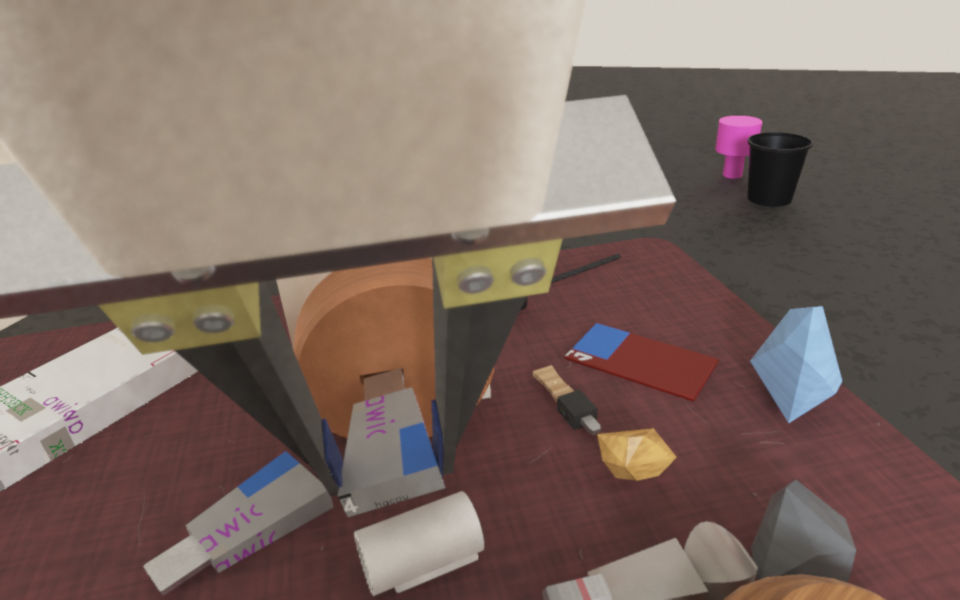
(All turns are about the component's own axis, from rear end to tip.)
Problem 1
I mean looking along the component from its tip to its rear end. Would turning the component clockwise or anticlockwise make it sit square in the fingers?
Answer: anticlockwise
